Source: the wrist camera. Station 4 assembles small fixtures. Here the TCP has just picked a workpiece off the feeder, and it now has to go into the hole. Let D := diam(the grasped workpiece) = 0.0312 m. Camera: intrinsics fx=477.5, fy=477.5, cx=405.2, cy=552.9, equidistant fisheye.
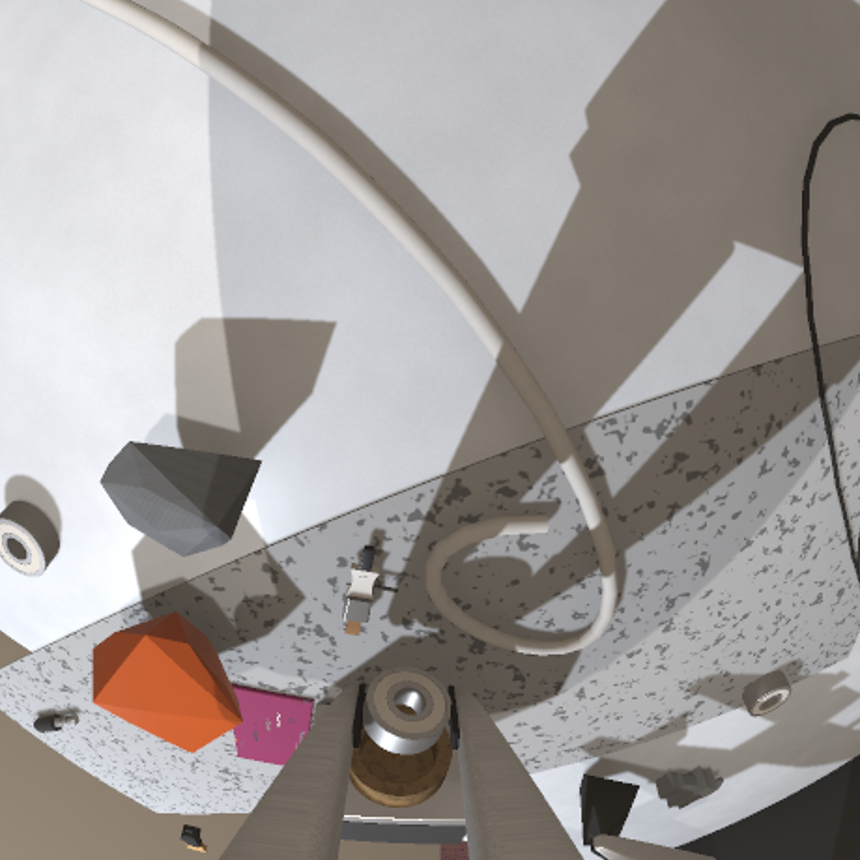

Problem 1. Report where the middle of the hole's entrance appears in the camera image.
(399, 747)
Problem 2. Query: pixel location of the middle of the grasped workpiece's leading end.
(402, 717)
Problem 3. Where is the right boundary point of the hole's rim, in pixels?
(437, 751)
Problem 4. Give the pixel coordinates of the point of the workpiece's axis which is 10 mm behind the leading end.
(408, 704)
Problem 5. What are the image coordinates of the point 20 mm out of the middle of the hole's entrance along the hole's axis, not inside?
(402, 724)
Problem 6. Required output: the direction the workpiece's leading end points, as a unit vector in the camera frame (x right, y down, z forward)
[-0.22, 0.74, 0.63]
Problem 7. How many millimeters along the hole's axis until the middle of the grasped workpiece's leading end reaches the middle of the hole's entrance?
25.0 mm
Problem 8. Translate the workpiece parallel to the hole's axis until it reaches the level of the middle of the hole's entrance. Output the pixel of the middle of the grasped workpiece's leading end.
(398, 746)
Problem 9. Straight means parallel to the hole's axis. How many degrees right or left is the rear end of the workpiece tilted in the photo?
8° right.
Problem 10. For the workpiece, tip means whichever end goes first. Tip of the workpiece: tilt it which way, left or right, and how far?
8° to the right
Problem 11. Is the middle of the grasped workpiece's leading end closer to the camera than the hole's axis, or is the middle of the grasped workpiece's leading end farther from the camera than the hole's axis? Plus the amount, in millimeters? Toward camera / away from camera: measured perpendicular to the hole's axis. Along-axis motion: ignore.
Farther, 0.1 mm
